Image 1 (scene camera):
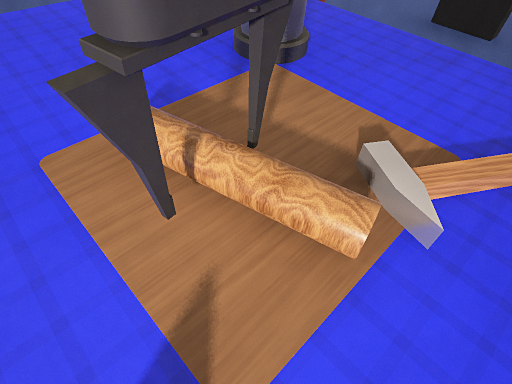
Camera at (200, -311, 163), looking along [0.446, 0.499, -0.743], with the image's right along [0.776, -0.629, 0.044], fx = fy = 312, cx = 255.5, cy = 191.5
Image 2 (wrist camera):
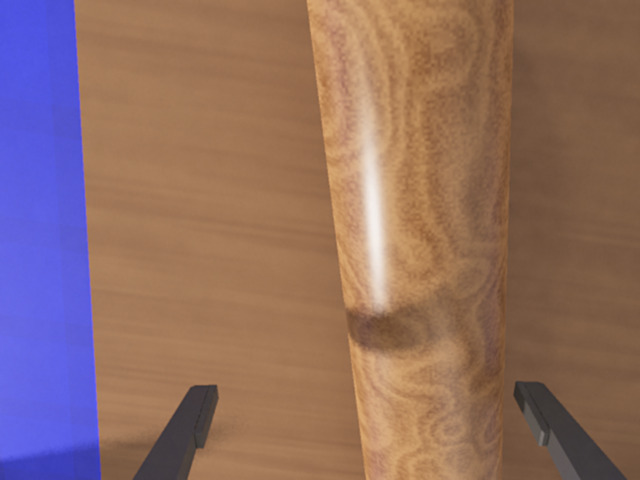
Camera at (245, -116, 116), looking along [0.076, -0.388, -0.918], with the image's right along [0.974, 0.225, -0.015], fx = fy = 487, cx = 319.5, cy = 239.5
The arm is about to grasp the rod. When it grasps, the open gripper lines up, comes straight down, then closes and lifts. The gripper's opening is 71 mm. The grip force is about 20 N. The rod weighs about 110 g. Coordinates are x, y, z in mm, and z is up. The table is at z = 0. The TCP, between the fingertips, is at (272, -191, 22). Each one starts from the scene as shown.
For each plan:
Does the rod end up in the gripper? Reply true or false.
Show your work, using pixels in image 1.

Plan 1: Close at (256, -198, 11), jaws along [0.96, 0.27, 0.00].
Open fingertips: (157, 246) and (235, 175)
Their height above the table: 11 mm
Way in: a finger hits the rod at (237, 149).
Answer: false

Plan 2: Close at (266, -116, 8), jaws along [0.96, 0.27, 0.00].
Open fingertips: (116, 162) and (186, 117)
Their height above the table: 8 mm
Way in: clear.
The fingers overlap it by 28 mm from their tips.
Width at the pads: 35 mm
Once gripped, the pads press on it head-on.
Weight: about 110 g
Center of mass: (230, 168), 75 mm horizontally from the middle of where it's gripped
The pads can hold that.
Answer: true

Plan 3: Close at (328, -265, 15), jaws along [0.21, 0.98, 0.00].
Open fingertips: (326, 179) and (402, 264)
Their height above the table: 15 mm
Way in: clear.
The fingers overlap it by 21 mm from their tips.
They meet a corner or a slope.
That's too steep for friction to hold.
Answer: false

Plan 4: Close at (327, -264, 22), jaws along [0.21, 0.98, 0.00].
Open fingertips: (326, 171) and (405, 258)
Their height above the table: 22 mm
Way in: clear.
The fingers overlap it by 14 mm from their tips.
They meet a corner or a slope.
That's too steep for friction to hold.
Answer: false

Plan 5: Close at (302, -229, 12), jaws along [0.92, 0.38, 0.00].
Open fingertips: (263, 244) and (310, 170)
Their height above the table: 12 mm
Way in: clear.
The fingers overlap it by 24 mm from their tips.
Width at the pads: 35 mm
Once gripped, the pads press on it head-on.
Weight: about 110 g
Center of mass: (230, 168), 45 mm horizontally from the middle of where it's gripped
The pads can hold that.
Answer: true

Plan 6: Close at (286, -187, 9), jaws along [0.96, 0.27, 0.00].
Open fingertips: (193, 211) and (258, 152)
Their height above the table: 9 mm
Way in: clear.
The fingers overlap it by 27 mm from their tips.
Width at the pads: 35 mm
Once gripped, the pads press on it about 5° from head-on.
Weight: about 110 g
Center of mass: (230, 168), 1 mm horizontally from the middle of where it's gripped
The pads can hold that.
Answer: true

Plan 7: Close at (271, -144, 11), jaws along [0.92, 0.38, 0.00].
Open fingertips: (144, 182) and (206, 127)
Their height above the table: 11 mm
Way in: clear.
The fingers overlap it by 25 mm from their tips.
Width at the pads: 35 mm
Once gripped, the pads press on it head-on.
Weight: about 110 g
Center of mass: (230, 168), 46 mm horizontally from the middle of where it's gripped
The pads can hold that.
Answer: true

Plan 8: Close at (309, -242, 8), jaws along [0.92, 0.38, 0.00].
Open fingertips: (286, 257) and (328, 180)
Their height above the table: 8 mm
Way in: clear.
The fingers overlap it by 28 mm from their tips.
Width at the pads: 35 mm
Once gripped, the pads press on it head-on.
Weight: about 110 g
Center of mass: (230, 168), 60 mm horizontally from the middle of where it's gripped
The pads can hold that.
Answer: true
